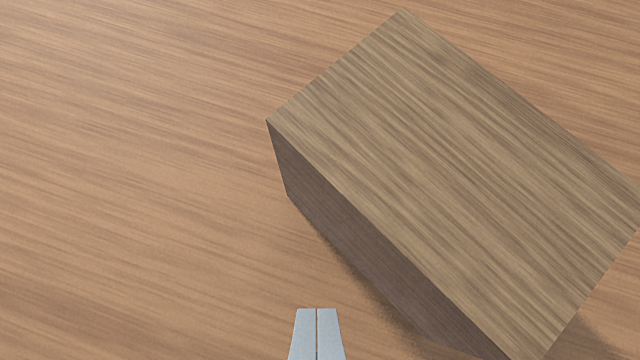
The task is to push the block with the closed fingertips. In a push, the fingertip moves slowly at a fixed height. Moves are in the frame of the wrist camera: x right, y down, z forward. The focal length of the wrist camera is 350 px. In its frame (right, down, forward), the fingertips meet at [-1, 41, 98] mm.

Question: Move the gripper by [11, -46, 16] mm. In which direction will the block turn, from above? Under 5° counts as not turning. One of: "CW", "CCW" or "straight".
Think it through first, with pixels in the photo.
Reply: The push goes from [316, 327] to [350, 165].
In the photo, it goes mostly up.
The center of mass is at [416, 197]. Projected to the push's height, it's at [433, 180].
The push's line passes left of the center of mass.
Pushing up, left of the center of mass, turns it clockwise.
Answer: CW
